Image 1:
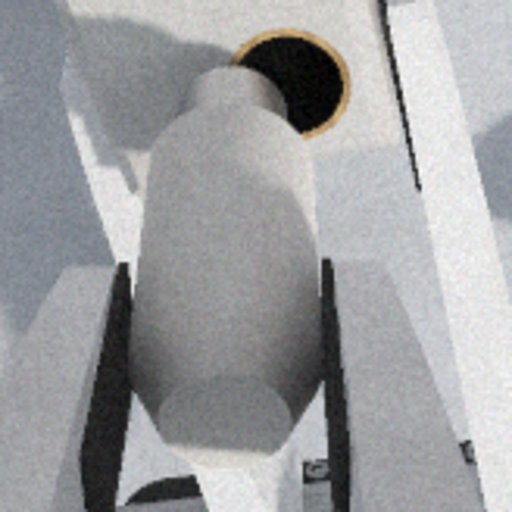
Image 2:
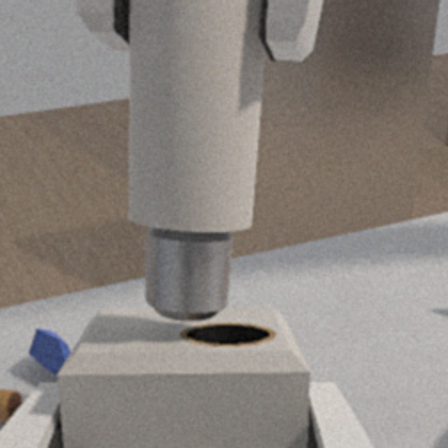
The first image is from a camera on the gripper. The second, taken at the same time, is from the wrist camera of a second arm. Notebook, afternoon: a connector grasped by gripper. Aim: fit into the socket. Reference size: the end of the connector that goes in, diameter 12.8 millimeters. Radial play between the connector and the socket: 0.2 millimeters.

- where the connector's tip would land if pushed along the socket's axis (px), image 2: (186, 333)
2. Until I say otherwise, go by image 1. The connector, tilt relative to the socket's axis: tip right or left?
left
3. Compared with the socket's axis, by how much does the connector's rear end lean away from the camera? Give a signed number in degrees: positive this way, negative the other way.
1
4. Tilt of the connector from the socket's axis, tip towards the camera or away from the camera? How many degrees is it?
towards, 1°
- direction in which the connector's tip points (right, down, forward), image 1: [-0.01, -0.66, 0.75]
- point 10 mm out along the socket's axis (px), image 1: (283, 130)
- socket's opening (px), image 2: (228, 334)
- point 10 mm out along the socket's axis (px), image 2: (228, 269)
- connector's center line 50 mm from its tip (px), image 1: (224, 408)
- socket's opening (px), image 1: (288, 86)
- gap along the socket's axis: 3 mm
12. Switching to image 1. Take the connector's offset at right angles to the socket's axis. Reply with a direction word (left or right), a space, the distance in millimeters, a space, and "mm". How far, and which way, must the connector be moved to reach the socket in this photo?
right 6 mm
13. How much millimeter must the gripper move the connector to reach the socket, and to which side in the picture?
6 mm to the right
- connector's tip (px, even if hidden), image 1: (232, 106)
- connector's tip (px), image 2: (186, 313)
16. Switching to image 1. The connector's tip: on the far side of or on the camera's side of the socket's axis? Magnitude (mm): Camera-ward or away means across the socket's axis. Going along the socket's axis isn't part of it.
far side, 2 mm
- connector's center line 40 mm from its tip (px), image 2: (199, 18)
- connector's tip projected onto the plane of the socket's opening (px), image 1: (234, 92)
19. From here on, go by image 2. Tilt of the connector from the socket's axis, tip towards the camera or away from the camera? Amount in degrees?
away, 3°
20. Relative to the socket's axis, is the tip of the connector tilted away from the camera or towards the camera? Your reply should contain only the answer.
away
